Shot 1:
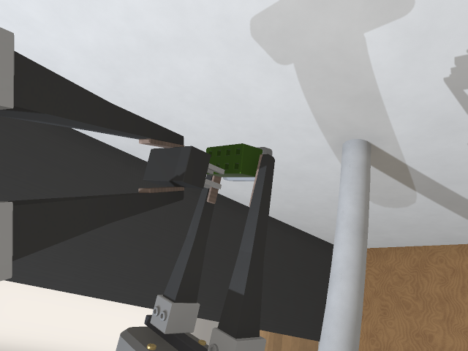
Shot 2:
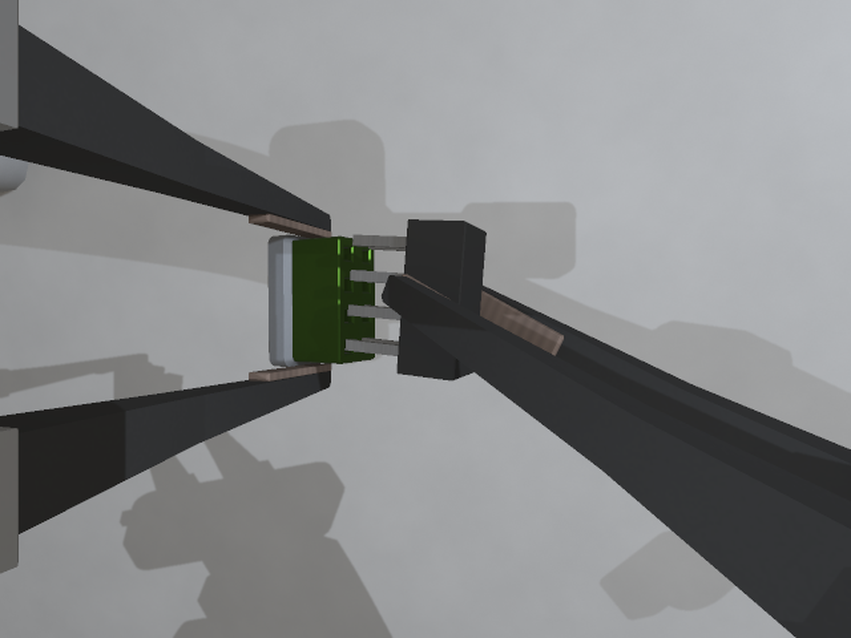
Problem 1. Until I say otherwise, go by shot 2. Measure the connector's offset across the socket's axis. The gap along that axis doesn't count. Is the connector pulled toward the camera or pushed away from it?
pulled

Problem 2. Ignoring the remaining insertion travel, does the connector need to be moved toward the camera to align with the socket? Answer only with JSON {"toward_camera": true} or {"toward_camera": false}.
{"toward_camera": false}

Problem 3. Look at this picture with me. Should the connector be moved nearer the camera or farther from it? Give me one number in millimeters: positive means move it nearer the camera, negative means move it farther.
-12 mm

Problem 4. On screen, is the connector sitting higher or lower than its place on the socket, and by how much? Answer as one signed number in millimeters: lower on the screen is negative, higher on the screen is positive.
+2 mm

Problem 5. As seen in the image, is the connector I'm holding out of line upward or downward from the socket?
upward

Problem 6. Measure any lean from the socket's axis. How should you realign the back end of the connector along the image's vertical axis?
Tilt it up

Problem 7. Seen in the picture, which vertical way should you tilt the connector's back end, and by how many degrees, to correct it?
Up, 5°

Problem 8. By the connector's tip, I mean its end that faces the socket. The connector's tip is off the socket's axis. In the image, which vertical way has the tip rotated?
Up

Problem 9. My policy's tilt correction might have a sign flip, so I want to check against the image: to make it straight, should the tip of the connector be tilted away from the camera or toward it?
The tip should be tilted away from the camera.

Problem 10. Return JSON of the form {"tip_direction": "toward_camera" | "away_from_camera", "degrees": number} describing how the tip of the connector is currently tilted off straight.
{"tip_direction": "toward_camera", "degrees": 8}
